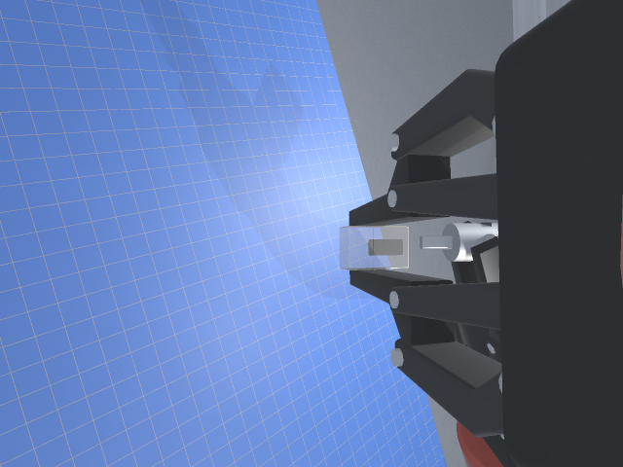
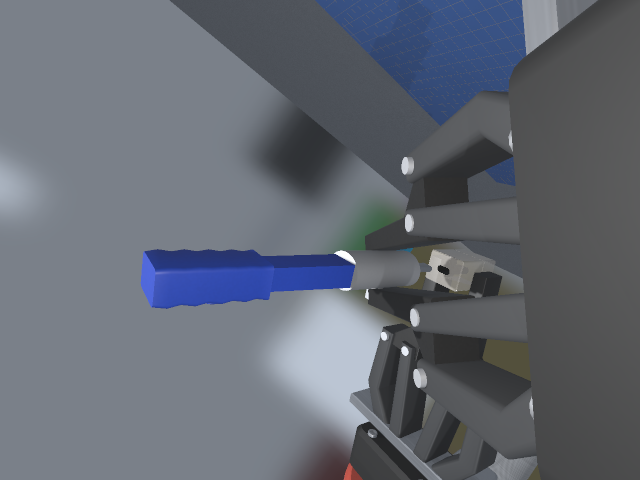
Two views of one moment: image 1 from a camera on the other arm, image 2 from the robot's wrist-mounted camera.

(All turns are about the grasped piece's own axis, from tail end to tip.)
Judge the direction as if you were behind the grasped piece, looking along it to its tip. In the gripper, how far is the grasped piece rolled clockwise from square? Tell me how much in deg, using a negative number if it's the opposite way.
23

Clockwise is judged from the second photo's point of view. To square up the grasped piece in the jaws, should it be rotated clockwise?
no

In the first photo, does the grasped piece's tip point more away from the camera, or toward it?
toward

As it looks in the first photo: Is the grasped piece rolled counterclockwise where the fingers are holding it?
yes
